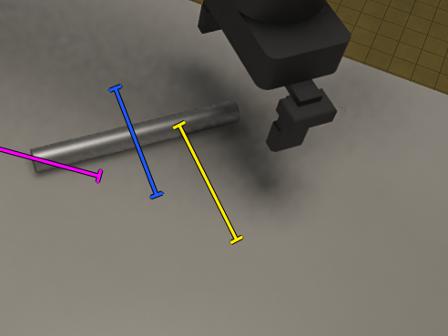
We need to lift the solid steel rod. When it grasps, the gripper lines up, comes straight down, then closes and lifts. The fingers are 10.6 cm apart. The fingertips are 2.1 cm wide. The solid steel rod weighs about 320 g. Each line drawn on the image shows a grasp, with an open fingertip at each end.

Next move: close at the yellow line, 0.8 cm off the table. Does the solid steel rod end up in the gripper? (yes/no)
no
